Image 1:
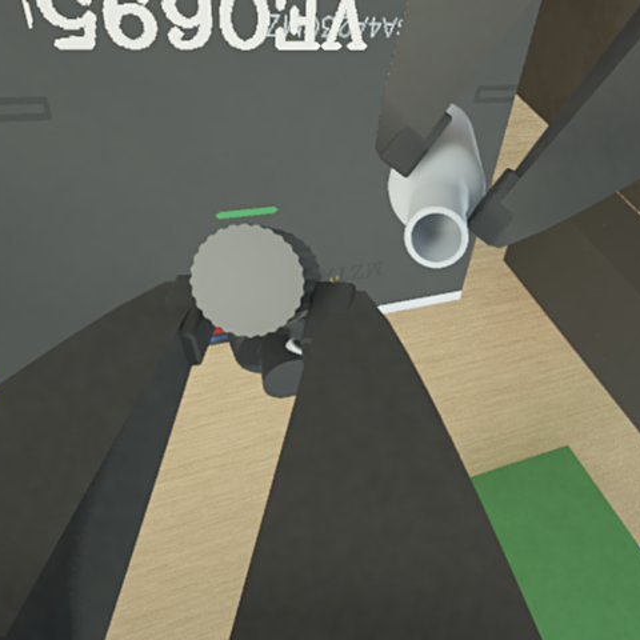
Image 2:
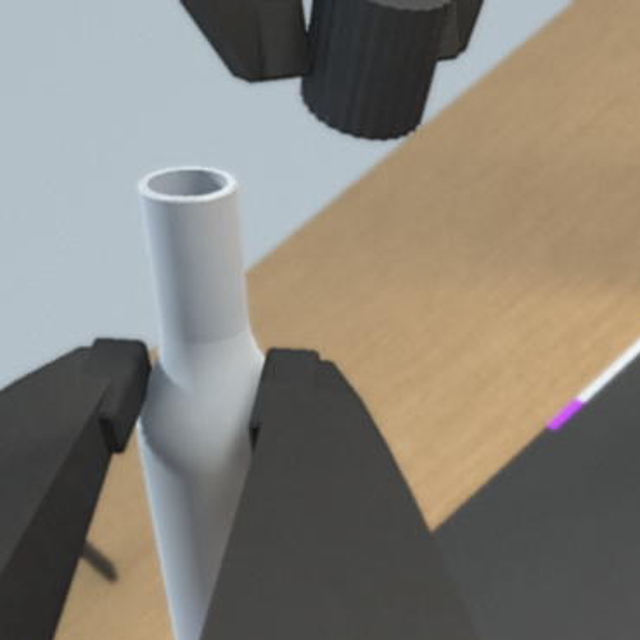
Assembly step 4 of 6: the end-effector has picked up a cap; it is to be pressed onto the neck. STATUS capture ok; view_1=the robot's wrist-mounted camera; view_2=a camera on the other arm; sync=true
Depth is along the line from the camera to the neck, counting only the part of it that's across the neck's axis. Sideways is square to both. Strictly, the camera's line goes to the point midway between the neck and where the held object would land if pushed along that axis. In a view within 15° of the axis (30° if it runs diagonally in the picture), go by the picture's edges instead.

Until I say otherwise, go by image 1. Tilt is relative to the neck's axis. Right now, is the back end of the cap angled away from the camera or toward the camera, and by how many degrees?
Toward the camera, 20 degrees
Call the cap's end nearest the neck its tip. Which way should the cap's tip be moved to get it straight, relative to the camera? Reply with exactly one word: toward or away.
toward
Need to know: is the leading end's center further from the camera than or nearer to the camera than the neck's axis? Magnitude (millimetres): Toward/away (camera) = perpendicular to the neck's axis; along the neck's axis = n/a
further, 15.5 mm
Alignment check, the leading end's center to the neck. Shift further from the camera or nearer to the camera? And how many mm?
nearer, 15.5 mm
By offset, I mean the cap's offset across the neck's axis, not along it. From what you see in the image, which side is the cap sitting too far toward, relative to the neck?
The left
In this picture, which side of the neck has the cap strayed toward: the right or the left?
It has strayed toward the left.
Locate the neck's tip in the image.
(436, 238)
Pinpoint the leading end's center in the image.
(273, 277)
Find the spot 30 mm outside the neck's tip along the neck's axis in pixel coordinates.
(435, 308)
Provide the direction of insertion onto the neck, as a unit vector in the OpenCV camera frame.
[-0.02, -0.48, 0.87]
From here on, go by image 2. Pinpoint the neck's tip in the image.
(187, 182)
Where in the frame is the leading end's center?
(362, 102)
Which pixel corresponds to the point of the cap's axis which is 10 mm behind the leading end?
(376, 29)
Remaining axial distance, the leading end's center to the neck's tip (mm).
4.0 mm
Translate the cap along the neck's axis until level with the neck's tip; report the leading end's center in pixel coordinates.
(361, 132)
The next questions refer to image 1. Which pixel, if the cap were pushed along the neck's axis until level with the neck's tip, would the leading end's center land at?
(278, 269)
